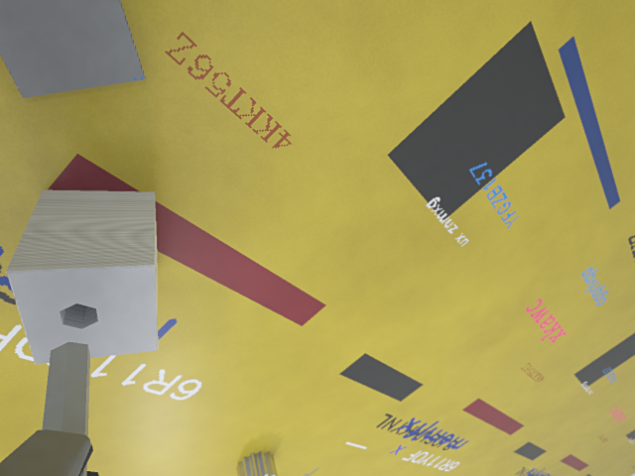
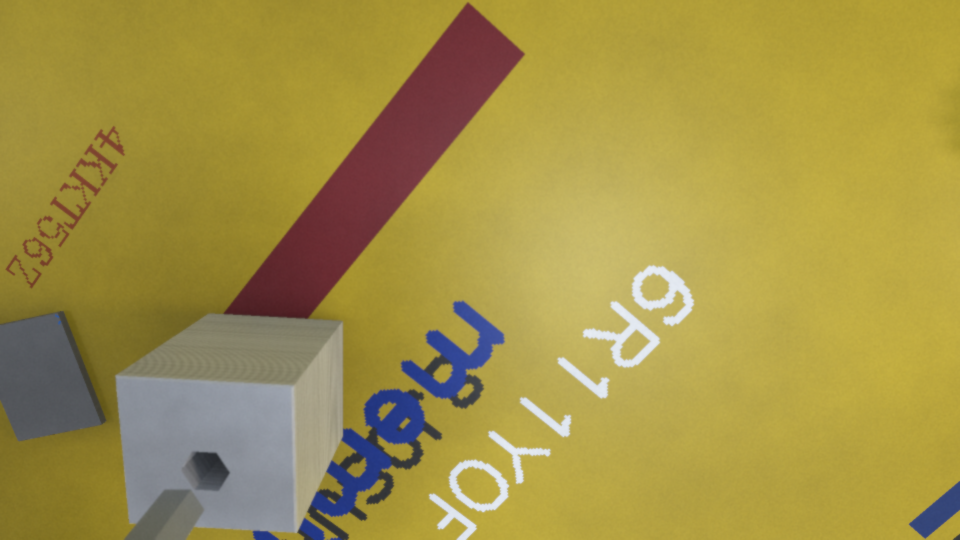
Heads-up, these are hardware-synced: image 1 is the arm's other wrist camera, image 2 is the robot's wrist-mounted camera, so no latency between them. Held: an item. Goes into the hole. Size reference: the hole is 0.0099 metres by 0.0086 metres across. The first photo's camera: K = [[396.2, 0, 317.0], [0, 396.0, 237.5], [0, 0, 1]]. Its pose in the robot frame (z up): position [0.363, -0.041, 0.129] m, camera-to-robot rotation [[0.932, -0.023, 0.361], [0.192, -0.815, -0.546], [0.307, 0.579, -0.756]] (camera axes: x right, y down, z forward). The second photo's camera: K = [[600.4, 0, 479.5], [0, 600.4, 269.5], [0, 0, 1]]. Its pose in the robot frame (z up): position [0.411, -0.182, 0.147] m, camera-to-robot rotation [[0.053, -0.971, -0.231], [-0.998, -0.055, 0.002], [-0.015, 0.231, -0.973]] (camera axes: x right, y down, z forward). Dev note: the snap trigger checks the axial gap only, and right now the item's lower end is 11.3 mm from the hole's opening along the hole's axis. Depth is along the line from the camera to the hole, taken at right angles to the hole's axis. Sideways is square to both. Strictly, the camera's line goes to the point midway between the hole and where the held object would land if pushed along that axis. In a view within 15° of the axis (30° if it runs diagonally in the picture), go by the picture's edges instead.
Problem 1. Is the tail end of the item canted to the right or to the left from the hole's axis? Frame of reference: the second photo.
right
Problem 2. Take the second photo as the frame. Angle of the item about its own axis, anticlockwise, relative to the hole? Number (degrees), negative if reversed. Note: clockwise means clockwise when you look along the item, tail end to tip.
0
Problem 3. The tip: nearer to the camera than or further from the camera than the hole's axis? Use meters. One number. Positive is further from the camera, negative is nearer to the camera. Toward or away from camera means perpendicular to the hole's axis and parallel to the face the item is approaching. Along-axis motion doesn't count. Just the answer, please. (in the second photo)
0.0000
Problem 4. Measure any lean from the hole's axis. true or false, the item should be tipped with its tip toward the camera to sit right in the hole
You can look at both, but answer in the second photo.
true
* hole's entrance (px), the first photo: (79, 316)
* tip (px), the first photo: (71, 350)
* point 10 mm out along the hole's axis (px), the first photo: (73, 345)
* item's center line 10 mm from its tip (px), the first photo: (68, 386)
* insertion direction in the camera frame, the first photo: [-0.31, -0.58, 0.76]
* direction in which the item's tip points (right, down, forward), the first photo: [-0.36, -0.66, 0.66]
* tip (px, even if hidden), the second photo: (179, 508)
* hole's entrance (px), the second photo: (205, 471)
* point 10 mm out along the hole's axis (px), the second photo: (180, 501)
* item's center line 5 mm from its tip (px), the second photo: (168, 523)
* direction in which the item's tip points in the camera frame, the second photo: [-0.09, -0.16, 0.98]
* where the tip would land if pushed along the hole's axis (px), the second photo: (207, 473)
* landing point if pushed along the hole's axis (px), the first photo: (78, 317)
